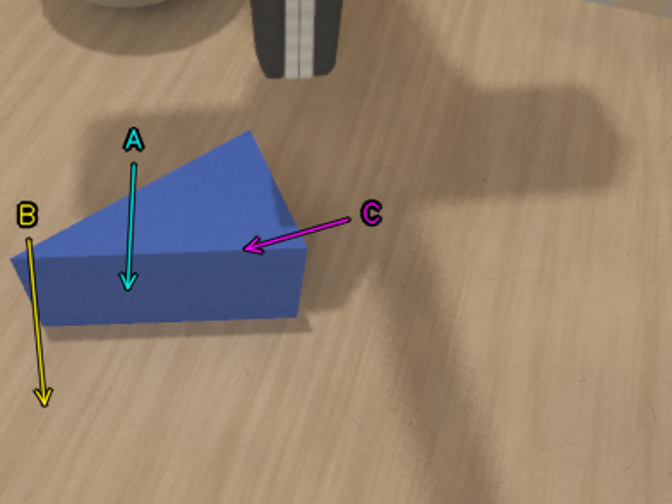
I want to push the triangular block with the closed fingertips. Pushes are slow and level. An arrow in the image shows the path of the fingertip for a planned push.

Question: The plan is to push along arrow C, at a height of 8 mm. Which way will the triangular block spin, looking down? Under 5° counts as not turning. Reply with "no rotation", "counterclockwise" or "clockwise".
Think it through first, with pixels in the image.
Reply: The push goes from (348, 219) to (246, 248).
In the image, it goes mostly left.
The center of mass is at (194, 247). Projected to the push's height, it's at (196, 264).
The push's line passes through the center of mass.
Pushing left, through the center of mass, slides it with almost no turn.
Answer: no rotation
